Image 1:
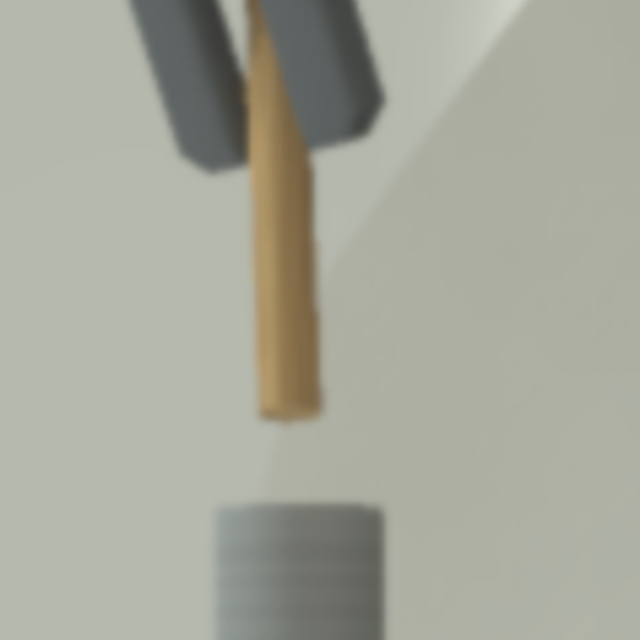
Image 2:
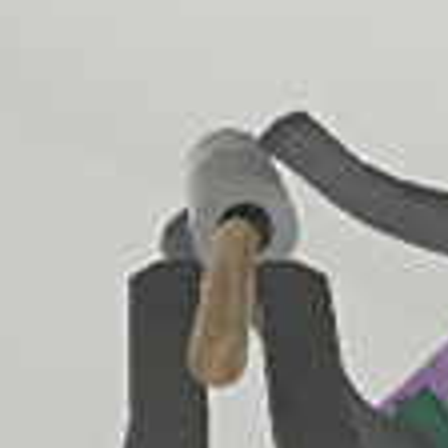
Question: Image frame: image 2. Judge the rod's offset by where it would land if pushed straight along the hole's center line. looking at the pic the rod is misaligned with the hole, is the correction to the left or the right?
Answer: to the right
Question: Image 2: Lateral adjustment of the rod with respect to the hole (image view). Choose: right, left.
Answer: Right
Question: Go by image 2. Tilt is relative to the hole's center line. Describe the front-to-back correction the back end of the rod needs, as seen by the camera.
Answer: Leaning away from the camera
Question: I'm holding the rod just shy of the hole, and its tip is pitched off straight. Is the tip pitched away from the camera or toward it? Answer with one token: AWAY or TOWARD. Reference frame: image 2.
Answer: AWAY
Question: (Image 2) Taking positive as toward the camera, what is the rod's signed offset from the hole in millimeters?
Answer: +1 mm
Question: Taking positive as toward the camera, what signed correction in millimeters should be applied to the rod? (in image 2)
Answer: -1 mm
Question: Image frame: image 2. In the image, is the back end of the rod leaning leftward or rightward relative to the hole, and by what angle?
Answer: Leftward, 5°
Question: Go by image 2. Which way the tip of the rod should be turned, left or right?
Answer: It should be turned to the left.
